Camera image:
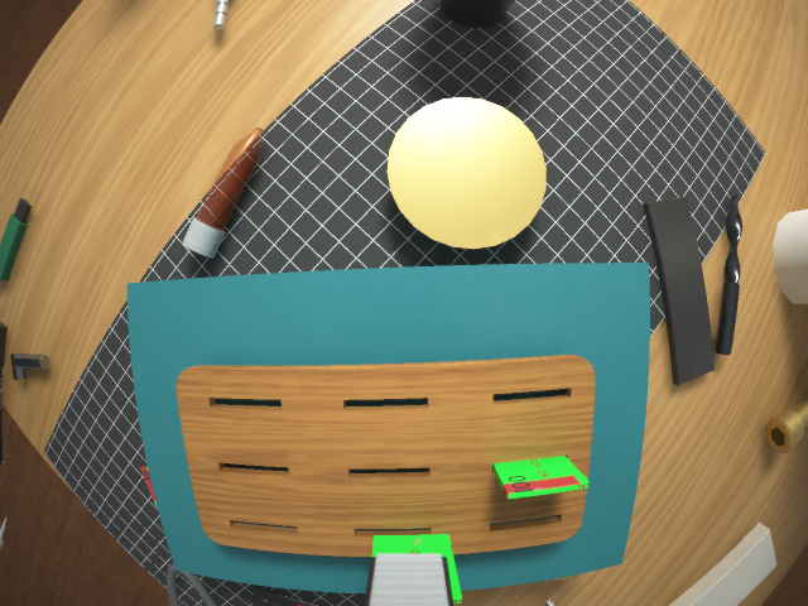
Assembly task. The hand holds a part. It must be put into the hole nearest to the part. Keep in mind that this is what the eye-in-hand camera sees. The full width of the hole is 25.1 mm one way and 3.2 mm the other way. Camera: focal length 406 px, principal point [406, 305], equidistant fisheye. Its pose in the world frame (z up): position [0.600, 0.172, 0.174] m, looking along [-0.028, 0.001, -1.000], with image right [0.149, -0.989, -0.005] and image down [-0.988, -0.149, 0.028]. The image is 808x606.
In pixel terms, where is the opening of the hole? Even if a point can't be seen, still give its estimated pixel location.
[392, 532]
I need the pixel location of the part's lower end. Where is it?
[411, 537]
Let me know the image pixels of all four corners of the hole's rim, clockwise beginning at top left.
[354, 529], [431, 527], [431, 535], [354, 536]
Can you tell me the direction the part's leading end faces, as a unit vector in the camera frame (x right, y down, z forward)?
[-0.02, -0.04, 1.00]
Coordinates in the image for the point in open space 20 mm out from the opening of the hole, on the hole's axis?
[390, 569]
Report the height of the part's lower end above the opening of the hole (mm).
2.3
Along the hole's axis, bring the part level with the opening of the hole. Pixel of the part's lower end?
[411, 533]
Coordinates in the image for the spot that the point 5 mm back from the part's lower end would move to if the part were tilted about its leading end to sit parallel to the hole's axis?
[411, 545]
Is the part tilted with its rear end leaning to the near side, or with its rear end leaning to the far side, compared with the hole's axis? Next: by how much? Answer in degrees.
1° to the far side
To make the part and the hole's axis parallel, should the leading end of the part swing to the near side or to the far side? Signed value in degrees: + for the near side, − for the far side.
-1
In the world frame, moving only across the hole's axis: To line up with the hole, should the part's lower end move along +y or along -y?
+y
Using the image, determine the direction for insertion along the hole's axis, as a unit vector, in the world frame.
[0.00, 0.00, -1.00]
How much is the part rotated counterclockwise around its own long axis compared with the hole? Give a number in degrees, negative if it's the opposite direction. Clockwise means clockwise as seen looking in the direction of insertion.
-2
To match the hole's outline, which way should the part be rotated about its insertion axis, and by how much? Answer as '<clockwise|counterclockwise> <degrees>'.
counterclockwise 2
